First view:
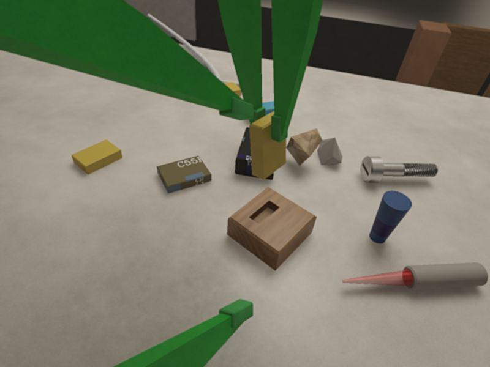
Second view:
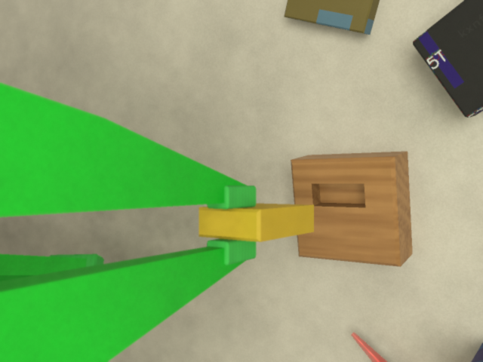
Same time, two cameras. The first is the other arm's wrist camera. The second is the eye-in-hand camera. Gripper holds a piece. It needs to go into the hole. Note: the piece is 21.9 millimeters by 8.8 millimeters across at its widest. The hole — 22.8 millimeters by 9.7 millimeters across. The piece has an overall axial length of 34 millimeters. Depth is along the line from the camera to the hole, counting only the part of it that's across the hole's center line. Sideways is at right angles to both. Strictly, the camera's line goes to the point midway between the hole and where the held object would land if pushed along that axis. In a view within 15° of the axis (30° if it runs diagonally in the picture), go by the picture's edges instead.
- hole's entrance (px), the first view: [264, 212]
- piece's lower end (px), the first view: [269, 169]
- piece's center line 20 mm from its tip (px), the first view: [268, 140]
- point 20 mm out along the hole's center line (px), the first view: [268, 191]
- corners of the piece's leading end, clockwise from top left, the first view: [254, 175], [274, 160], [284, 164], [263, 179]
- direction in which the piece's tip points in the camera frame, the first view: [0.06, 0.81, 0.58]
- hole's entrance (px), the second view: [337, 195]
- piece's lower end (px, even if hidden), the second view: [285, 216]
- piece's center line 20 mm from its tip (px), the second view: [253, 220]
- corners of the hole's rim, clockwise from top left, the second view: [311, 183], [364, 183], [365, 207], [313, 206]
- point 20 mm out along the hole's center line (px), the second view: [316, 205]
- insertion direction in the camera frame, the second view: [0.56, -0.17, 0.81]
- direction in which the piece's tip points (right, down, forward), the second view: [0.57, 0.00, 0.82]
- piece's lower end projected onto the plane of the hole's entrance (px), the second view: [332, 195]
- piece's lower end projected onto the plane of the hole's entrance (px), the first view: [262, 213]
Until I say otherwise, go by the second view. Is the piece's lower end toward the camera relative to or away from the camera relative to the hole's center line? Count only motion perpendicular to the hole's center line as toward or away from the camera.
away
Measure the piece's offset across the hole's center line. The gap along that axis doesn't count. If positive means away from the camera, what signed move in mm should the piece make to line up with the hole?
-2.0 mm
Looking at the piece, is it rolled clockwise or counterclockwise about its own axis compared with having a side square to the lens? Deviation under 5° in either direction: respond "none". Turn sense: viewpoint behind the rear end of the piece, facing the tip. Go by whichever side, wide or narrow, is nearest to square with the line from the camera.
clockwise
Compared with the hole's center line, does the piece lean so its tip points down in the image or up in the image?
down
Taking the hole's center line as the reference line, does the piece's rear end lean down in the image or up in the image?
up
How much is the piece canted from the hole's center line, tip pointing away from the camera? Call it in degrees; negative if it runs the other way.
4
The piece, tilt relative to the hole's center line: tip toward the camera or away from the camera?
away
